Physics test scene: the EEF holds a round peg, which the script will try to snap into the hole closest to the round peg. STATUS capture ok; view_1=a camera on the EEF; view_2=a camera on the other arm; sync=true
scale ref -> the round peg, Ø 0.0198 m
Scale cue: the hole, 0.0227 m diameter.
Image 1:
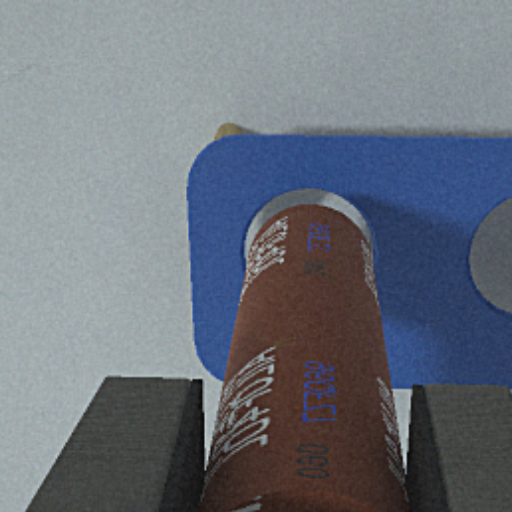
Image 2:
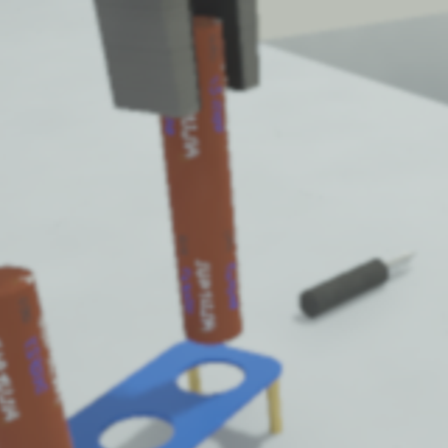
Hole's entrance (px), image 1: (309, 254)
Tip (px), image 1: (310, 266)
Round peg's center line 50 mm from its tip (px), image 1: (307, 389)
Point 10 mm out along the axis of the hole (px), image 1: (308, 272)
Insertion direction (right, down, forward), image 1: [-0.01, -0.48, 0.88]
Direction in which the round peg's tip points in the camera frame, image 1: [-0.01, -0.46, 0.89]
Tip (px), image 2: (213, 331)
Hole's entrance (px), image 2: (210, 375)
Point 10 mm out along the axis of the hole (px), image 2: (207, 348)
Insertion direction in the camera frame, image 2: [0.03, 0.83, 0.56]
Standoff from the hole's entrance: 17.6 mm
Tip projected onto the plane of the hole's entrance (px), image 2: (218, 377)
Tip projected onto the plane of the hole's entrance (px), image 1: (310, 234)
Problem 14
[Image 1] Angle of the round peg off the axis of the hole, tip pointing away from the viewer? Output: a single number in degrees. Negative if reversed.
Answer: +1
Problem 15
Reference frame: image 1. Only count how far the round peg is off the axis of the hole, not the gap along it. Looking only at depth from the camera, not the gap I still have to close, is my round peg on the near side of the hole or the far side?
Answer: It's on the near side.
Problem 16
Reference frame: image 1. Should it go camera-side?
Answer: No.
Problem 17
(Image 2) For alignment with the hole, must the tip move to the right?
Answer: No
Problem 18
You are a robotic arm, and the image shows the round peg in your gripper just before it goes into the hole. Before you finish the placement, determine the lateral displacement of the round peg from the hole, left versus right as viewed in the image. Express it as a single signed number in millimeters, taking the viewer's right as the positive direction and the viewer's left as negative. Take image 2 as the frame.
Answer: +2.6 mm
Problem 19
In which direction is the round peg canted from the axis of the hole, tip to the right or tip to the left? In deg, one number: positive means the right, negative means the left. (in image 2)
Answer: -1
